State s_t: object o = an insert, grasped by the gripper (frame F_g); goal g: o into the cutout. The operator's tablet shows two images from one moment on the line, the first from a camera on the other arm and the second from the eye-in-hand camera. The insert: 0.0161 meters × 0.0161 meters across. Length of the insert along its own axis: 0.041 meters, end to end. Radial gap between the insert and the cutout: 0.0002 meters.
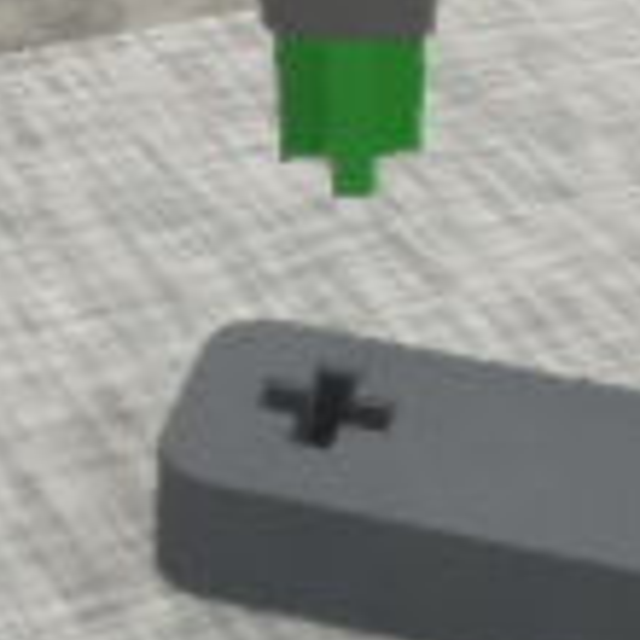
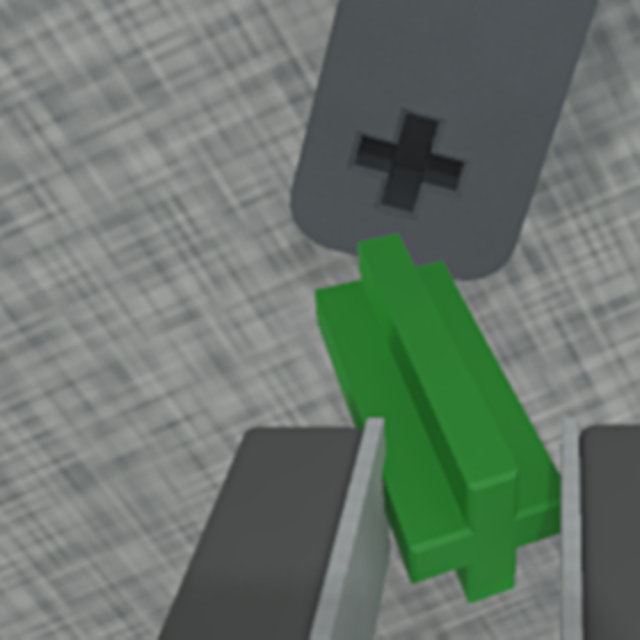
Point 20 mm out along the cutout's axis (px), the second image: [394, 226]
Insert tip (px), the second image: [379, 288]
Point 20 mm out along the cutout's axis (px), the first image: [337, 266]
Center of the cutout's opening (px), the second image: [409, 165]
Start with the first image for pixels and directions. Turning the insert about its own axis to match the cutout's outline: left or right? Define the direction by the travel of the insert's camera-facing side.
Left
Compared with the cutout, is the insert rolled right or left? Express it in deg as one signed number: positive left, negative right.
-16.6
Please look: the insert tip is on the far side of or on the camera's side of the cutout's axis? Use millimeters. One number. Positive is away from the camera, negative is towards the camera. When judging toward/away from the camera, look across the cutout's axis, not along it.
-0.1
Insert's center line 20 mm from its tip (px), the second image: [427, 394]
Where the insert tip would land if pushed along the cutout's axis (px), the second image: [410, 165]
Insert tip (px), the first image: [350, 143]
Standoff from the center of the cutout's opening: 36.7 mm
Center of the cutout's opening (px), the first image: [324, 404]
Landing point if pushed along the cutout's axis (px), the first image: [324, 404]
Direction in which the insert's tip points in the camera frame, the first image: [0.04, 0.49, 0.87]
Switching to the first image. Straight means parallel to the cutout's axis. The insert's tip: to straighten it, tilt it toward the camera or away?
Toward, by 22.5°.
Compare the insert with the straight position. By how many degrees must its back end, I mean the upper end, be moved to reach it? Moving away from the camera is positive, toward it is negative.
+22.5°
